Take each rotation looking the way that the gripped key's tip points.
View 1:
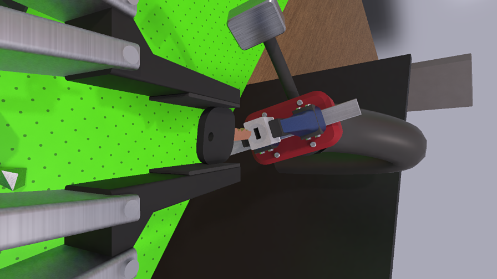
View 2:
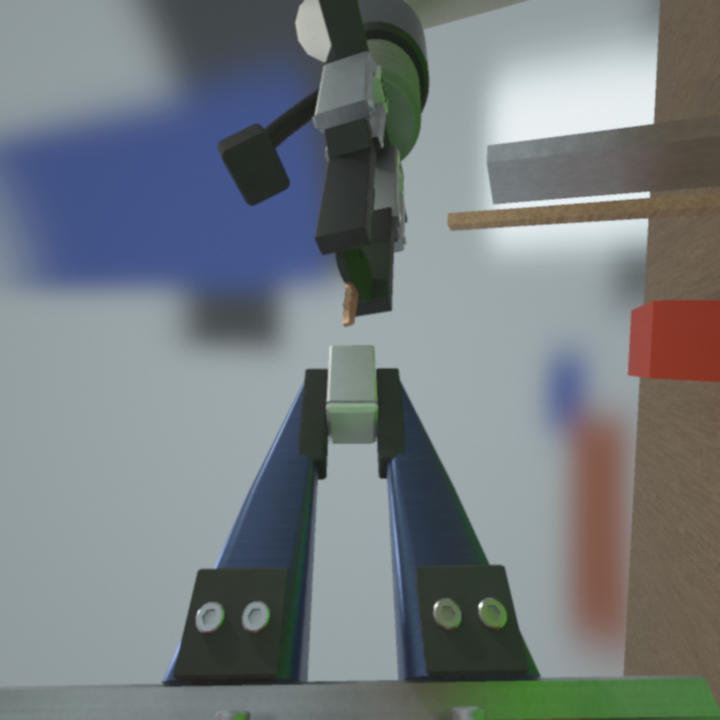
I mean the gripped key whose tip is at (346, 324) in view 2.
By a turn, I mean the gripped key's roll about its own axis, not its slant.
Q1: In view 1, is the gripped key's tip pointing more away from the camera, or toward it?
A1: away

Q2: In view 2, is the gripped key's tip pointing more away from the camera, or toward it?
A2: toward
